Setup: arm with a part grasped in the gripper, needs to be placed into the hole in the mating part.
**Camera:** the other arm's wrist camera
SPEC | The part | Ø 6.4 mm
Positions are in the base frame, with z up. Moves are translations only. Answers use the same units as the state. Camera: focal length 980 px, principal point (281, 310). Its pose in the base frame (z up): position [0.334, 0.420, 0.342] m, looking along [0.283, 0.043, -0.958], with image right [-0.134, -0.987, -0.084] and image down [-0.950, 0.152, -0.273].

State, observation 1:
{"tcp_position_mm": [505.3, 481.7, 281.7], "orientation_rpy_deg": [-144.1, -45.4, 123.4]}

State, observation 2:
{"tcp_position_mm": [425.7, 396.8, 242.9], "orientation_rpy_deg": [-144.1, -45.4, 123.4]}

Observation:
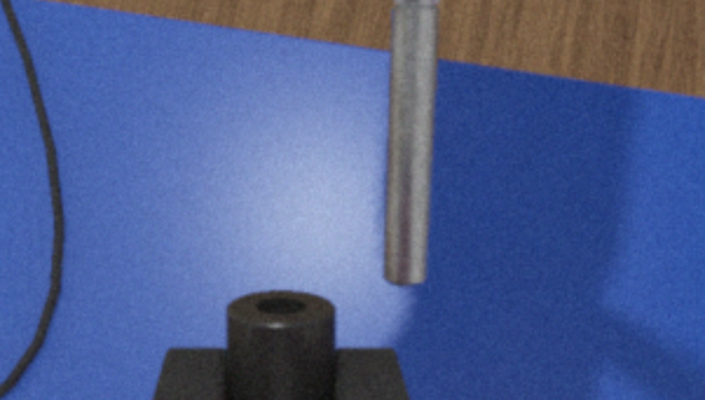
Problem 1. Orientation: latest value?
[-144.1, -45.4, 123.4]

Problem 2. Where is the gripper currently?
[425.7, 396.8, 242.9]

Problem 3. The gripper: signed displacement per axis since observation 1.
[-79.6, -84.9, -38.8]
